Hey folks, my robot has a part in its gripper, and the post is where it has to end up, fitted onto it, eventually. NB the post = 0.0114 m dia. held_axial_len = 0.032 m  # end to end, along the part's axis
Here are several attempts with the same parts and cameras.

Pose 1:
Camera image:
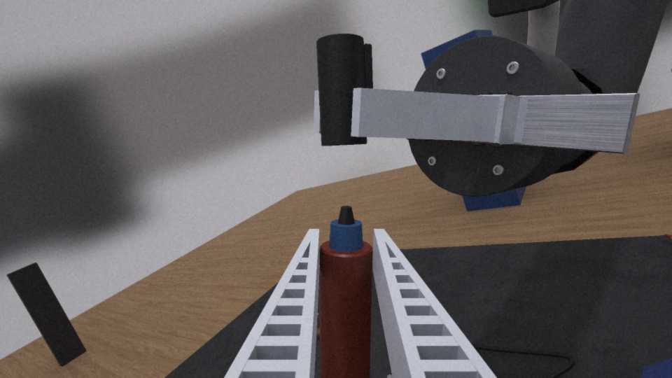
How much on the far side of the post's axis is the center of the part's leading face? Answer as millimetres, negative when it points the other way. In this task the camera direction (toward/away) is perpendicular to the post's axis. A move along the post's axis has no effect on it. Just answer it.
3.3
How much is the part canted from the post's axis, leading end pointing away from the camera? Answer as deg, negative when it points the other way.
-2
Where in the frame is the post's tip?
(346,206)
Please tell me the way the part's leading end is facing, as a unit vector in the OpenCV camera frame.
[0.05, 0.99, 0.13]

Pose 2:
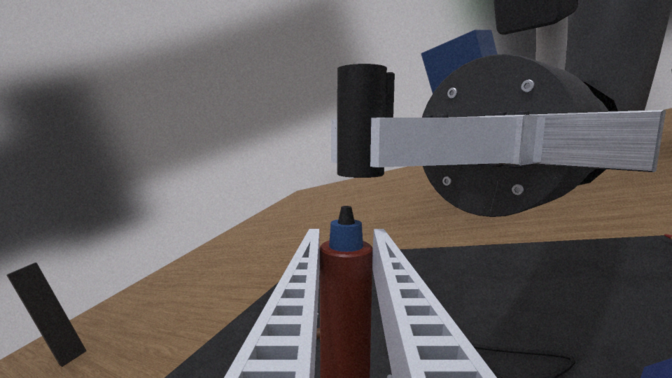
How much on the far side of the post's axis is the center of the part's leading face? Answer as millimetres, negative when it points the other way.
-0.7
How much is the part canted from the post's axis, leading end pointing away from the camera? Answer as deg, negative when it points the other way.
0
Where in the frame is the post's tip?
(346,206)
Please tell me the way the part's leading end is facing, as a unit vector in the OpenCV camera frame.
[0.00, 0.99, 0.17]

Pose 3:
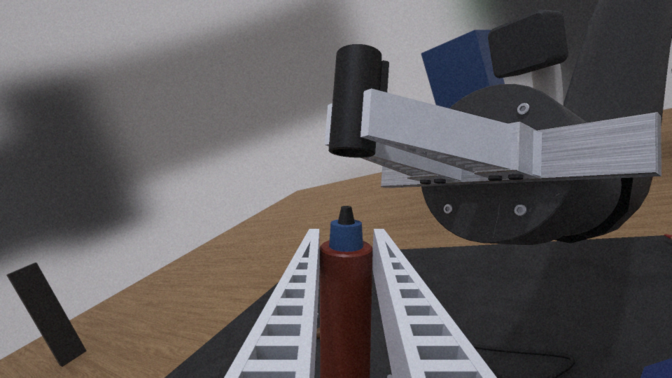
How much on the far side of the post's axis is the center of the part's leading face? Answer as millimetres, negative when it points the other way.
0.2
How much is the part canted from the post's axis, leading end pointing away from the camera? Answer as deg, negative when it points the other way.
-15
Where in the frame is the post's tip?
(346,206)
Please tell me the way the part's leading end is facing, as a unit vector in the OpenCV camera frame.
[-0.08, 0.99, -0.09]

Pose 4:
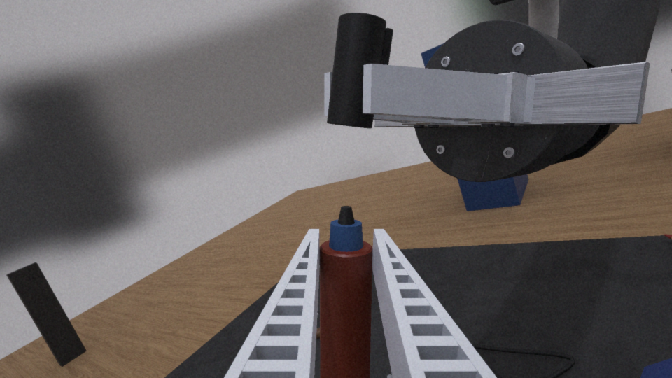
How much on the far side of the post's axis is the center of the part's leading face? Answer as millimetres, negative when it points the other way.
5.3
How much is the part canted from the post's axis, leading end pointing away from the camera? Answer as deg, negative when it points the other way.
0
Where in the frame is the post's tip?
(346,206)
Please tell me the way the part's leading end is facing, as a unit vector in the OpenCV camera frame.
[-0.12, 0.98, 0.18]

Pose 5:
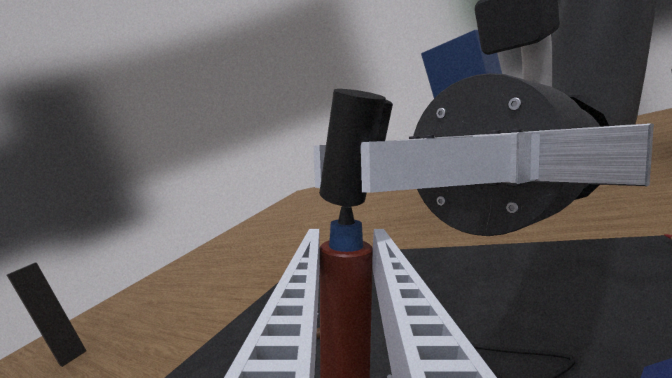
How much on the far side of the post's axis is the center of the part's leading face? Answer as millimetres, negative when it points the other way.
-1.2
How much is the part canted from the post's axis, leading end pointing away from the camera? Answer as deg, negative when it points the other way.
13
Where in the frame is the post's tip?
(346,206)
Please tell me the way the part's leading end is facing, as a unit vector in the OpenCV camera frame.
[-0.14, 0.91, 0.39]

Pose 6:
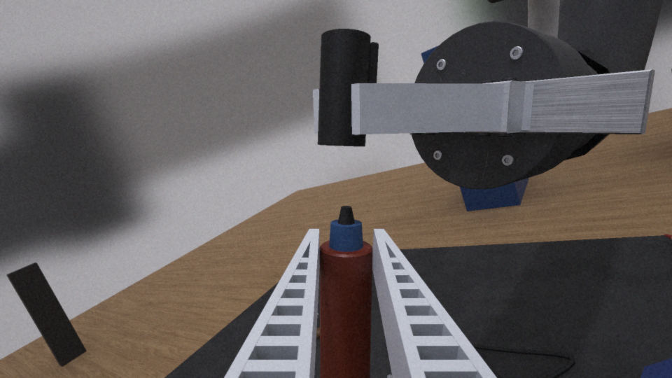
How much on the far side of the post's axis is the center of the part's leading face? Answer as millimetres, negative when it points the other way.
-1.7
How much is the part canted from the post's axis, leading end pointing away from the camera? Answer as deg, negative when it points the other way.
-3
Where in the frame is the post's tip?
(346,206)
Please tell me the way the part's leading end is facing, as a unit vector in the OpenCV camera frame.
[-0.04, 0.99, 0.12]

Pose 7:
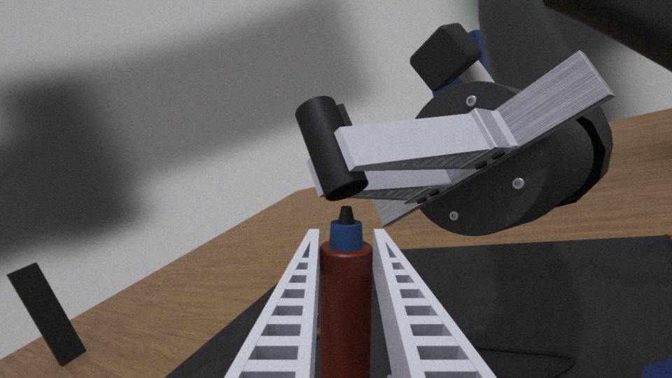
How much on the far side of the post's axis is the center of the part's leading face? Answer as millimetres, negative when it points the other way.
-0.3
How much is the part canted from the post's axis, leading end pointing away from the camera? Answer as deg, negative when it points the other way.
-28
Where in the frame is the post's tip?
(346,206)
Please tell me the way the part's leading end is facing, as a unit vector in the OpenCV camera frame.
[0.33, 0.89, -0.31]

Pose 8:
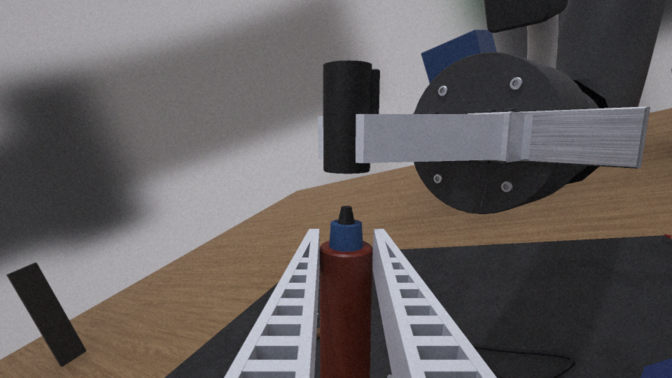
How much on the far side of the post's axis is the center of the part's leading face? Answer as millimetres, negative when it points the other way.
0.0
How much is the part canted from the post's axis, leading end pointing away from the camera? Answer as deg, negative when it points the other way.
0
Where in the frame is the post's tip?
(346,206)
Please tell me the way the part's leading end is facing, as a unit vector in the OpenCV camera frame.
[0.00, 0.99, 0.17]
